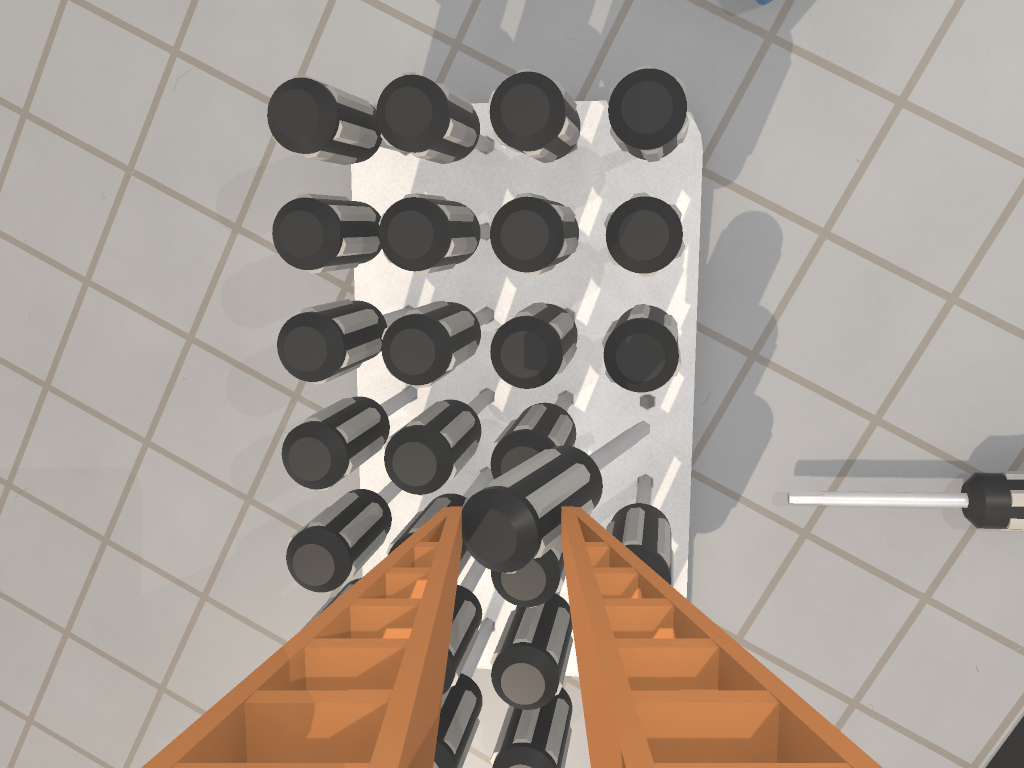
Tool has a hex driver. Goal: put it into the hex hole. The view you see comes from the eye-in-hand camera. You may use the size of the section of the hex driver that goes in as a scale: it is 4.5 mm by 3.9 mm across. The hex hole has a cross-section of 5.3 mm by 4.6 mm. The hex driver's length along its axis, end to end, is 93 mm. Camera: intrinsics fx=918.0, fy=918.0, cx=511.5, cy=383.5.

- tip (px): (643,428)
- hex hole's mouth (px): (647,401)
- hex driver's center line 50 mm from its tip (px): (576,475)
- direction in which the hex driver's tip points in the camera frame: [0.44, -0.18, 0.88]
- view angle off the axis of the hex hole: 11 deg
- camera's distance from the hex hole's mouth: 29.7 cm
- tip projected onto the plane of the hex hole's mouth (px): (647,401)

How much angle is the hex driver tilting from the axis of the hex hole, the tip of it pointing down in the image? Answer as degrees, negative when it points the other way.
-1

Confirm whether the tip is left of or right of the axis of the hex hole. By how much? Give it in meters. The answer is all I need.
0.0000 m

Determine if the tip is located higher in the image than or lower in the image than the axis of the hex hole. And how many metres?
0.0000 m

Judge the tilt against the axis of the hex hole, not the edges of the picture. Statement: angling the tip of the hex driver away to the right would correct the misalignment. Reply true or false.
false
